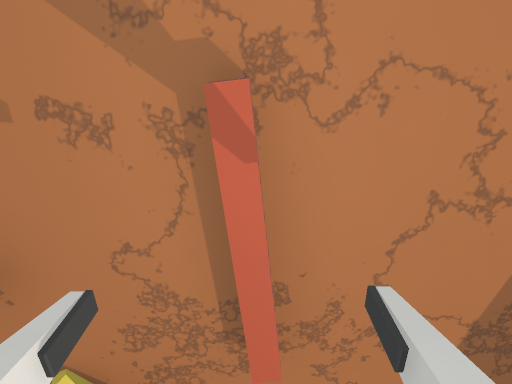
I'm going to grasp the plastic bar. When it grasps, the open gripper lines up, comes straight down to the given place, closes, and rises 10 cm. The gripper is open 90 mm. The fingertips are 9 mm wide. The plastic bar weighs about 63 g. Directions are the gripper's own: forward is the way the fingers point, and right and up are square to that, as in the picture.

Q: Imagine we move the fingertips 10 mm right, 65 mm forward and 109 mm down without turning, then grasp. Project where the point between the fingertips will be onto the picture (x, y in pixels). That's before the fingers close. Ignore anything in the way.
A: (262, 356)

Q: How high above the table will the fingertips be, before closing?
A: 4 mm

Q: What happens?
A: It's held firmly, and lifts cleanly.

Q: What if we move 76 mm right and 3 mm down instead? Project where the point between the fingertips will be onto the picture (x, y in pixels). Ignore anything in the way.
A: (456, 300)
